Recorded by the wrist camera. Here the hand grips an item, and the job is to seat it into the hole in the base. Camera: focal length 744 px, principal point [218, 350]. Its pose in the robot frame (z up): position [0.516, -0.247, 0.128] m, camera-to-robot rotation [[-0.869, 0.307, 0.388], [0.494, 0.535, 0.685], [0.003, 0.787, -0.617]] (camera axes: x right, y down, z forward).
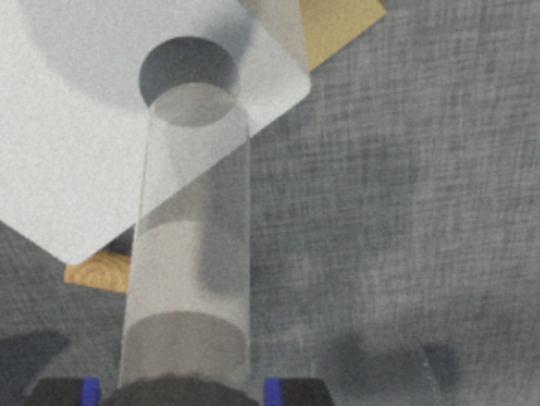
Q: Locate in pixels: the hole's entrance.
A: [189, 84]

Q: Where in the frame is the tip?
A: [198, 122]

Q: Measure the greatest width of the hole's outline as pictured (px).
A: 103 px

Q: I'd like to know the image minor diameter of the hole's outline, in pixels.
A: 91 px

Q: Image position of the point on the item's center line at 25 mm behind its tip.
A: [193, 218]

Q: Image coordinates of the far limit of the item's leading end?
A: [197, 157]

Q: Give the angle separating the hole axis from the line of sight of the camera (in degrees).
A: 32 deg

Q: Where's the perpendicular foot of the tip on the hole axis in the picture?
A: [188, 121]

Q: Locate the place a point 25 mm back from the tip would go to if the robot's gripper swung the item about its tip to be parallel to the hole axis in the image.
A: [196, 208]

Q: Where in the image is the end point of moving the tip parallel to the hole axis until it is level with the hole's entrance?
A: [199, 85]

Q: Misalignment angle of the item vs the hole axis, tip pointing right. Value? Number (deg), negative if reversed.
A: +1

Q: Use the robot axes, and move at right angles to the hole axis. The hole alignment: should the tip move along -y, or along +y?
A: -y

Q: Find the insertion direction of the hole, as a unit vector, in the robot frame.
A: [0.00, 0.00, -1.00]

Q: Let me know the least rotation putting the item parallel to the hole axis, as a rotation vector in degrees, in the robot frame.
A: [4, -4, 0]

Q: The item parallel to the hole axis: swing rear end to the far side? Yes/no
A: no

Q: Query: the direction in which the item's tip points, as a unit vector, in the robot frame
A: [-0.07, -0.07, -1.00]

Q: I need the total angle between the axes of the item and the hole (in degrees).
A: 5 deg
